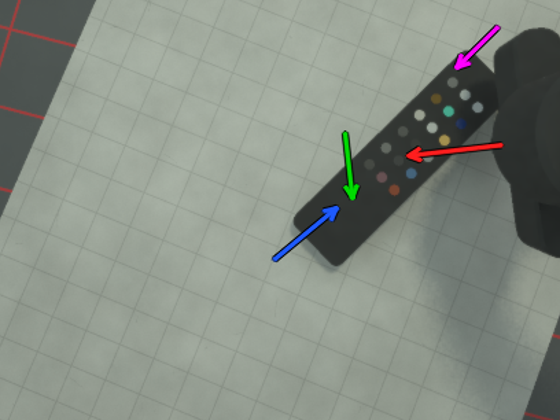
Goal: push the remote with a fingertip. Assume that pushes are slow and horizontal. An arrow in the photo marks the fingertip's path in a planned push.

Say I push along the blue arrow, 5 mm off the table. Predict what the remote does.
It slides along with almost no turn.
